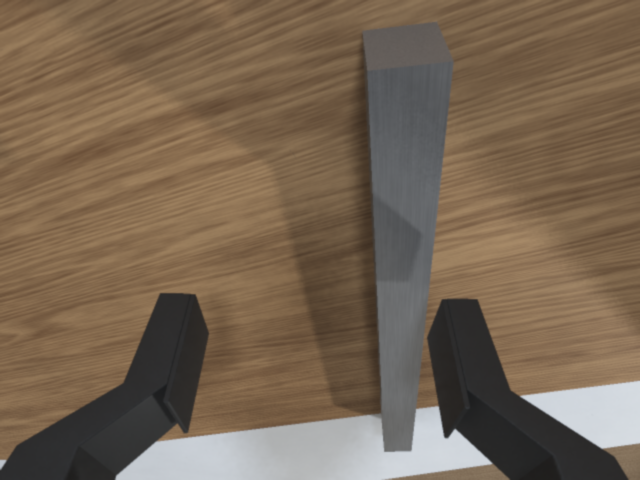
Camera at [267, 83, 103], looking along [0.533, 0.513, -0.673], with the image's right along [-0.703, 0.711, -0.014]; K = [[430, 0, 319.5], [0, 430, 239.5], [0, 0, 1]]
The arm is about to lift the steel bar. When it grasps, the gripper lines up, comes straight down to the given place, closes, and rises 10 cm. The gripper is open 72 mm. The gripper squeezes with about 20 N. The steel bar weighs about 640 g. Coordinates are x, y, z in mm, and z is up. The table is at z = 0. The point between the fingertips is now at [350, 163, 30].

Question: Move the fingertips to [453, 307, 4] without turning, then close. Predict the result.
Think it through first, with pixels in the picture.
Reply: Open fingertips: [310, 426] and [420, 429]
Their height above the table: 4 mm
Way in: clear.
The fingers overlap it by 15 mm from their tips.
Width at the pads: 17 mm
Once gripped, the pads press on it head-on.
Weight: about 640 g
Center of mass: [398, 337], 122 mm horizontally from the middle of where it's gripped
That's more twist than the pads can resist.
Answer: It swings in the fingers, since they grip too far from its center of mass.
